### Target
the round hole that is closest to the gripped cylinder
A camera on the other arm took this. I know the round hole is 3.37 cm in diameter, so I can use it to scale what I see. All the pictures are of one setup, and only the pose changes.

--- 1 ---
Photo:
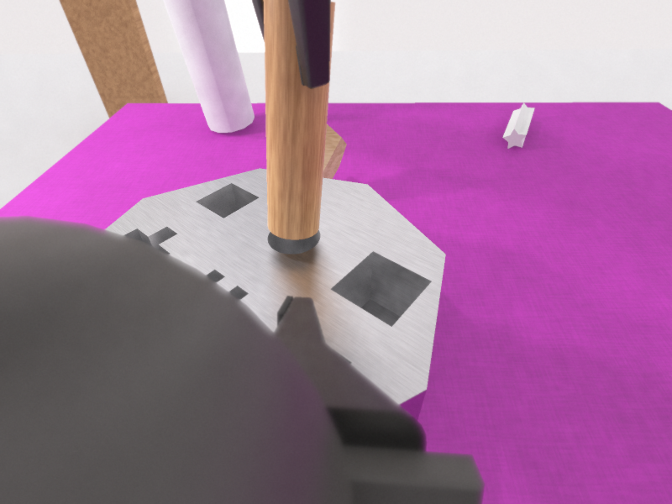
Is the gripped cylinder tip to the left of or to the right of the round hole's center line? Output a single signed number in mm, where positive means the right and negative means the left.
+0.5
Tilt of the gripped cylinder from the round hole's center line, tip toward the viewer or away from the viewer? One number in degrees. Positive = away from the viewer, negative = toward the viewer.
-6
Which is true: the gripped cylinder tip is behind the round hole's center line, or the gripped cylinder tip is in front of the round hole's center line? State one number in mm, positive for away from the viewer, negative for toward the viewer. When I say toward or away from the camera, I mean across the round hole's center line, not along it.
-3.2
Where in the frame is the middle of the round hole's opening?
(294, 236)
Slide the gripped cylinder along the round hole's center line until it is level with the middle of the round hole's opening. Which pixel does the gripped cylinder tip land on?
(295, 239)

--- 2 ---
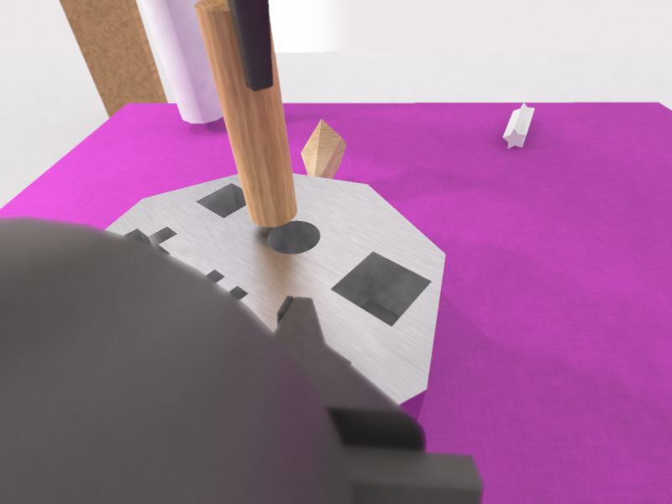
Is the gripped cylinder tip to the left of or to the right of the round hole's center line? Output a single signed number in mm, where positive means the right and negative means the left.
-10.8
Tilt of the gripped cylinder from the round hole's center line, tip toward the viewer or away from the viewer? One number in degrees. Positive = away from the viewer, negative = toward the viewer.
+3
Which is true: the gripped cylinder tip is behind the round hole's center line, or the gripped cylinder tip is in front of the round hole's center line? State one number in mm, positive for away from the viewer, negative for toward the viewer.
+16.5
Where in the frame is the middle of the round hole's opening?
(294, 236)
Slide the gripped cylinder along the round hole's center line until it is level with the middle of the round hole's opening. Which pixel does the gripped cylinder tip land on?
(275, 223)

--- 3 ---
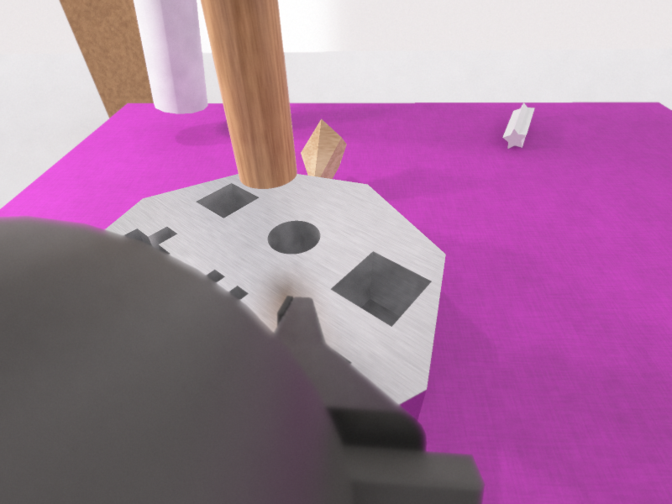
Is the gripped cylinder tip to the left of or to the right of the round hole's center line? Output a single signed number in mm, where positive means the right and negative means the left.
-9.9
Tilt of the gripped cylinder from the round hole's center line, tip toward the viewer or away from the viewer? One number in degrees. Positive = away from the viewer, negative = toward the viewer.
-2
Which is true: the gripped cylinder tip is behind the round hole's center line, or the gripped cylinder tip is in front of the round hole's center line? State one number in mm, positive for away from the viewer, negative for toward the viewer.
-2.4
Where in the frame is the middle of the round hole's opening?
(294, 236)
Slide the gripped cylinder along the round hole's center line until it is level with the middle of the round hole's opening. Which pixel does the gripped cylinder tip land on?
(278, 241)

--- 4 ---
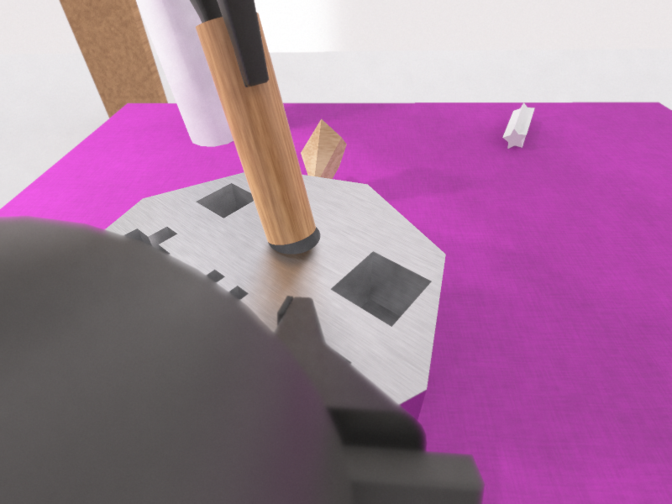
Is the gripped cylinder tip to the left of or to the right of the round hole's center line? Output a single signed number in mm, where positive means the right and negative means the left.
-1.4
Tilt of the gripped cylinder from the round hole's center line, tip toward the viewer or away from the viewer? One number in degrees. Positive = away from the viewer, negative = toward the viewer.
-16
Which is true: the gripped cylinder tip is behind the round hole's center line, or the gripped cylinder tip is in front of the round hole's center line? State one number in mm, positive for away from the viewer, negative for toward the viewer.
-2.1
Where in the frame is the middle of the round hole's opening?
(294, 236)
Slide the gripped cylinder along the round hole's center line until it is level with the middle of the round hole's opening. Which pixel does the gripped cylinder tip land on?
(292, 238)

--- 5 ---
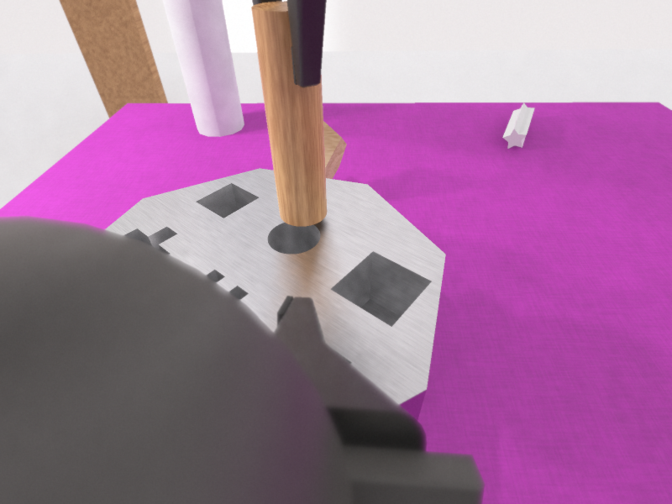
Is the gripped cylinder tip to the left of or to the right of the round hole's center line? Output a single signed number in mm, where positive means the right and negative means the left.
+7.7
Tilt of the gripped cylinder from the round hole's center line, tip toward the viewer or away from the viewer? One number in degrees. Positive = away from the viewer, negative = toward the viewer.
-1
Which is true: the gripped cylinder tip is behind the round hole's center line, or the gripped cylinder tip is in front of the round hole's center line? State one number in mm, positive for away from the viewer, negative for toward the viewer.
+17.4
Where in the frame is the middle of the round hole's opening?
(294, 236)
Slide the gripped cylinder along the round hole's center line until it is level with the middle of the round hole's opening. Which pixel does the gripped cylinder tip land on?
(304, 219)
